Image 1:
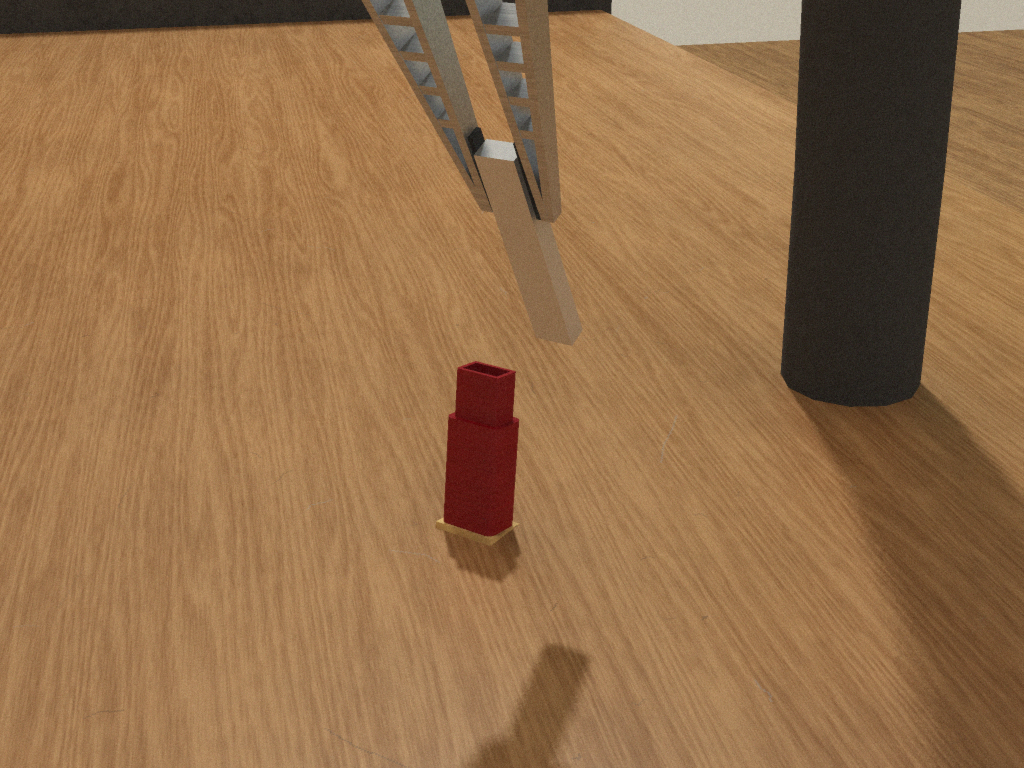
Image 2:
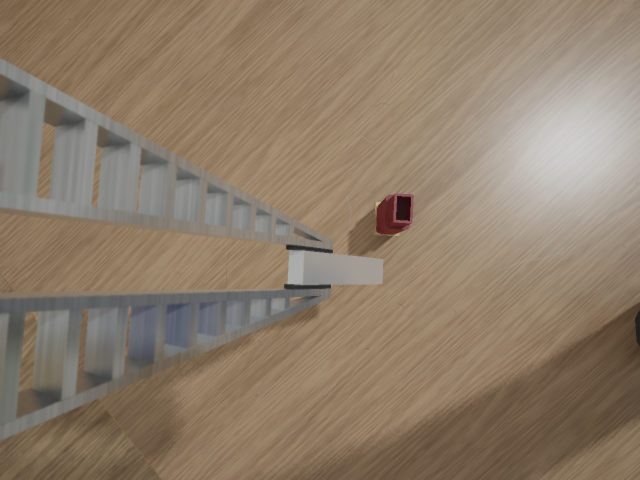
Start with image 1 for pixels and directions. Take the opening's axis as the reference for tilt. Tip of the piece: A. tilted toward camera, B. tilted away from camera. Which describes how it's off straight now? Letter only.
B
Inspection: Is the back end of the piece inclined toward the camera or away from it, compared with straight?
The back end is inclined 29° toward the camera.
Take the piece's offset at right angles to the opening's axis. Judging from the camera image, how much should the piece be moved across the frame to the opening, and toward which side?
20.5 mm toward the left
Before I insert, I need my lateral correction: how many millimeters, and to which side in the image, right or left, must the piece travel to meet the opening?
20.5 mm, left
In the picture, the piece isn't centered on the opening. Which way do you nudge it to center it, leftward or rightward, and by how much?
Leftward, 20.5 mm
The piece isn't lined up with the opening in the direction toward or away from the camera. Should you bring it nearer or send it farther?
Farther
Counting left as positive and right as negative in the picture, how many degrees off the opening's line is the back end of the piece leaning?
17°
